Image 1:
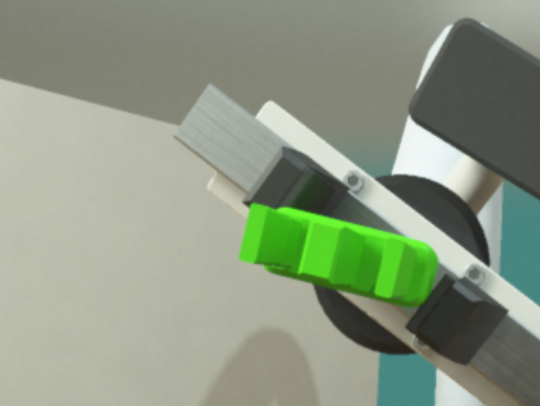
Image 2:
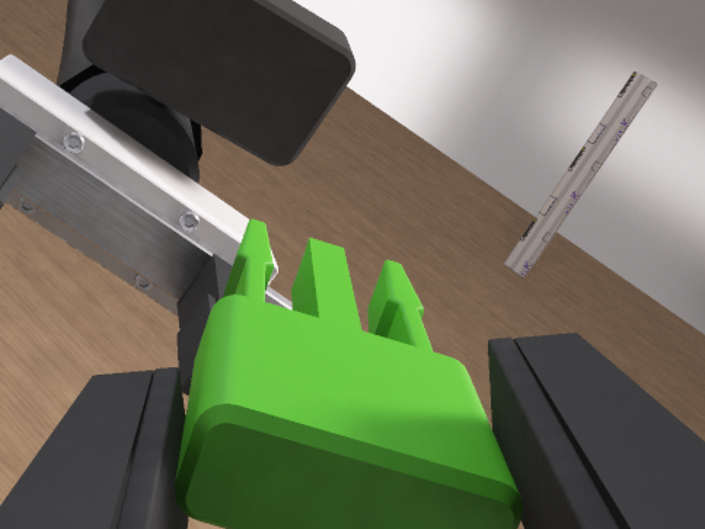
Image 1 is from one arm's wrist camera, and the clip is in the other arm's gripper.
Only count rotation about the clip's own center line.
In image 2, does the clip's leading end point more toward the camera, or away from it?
away

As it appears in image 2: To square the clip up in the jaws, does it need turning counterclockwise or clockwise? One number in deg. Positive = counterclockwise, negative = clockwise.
23.3
